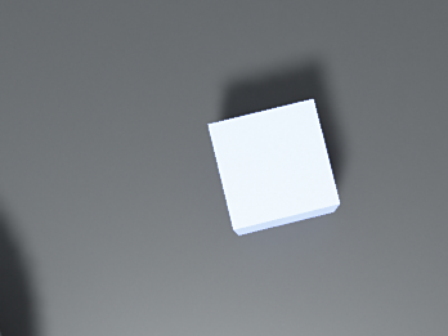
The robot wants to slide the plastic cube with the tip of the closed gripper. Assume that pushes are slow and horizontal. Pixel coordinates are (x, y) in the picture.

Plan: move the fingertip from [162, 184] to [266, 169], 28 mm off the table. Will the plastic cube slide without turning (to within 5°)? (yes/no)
yes
